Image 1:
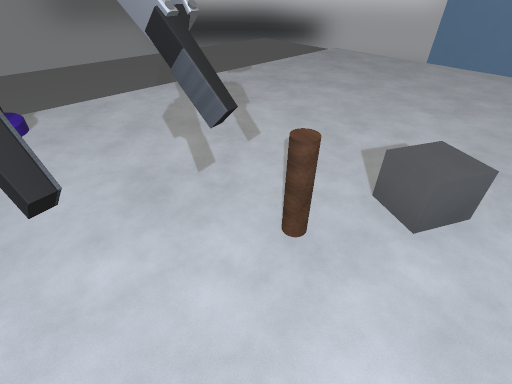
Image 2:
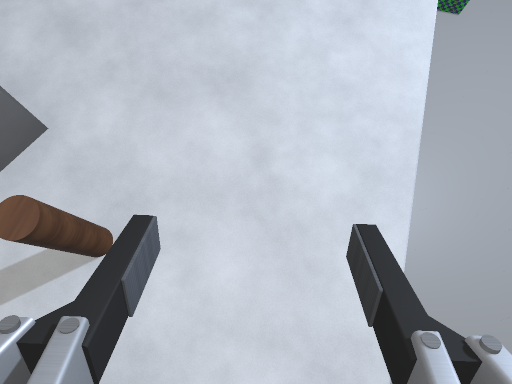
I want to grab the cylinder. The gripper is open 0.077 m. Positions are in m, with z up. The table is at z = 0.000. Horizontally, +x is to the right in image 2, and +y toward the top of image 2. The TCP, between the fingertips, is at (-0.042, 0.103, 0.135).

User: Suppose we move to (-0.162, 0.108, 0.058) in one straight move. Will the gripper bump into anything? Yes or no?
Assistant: Yes
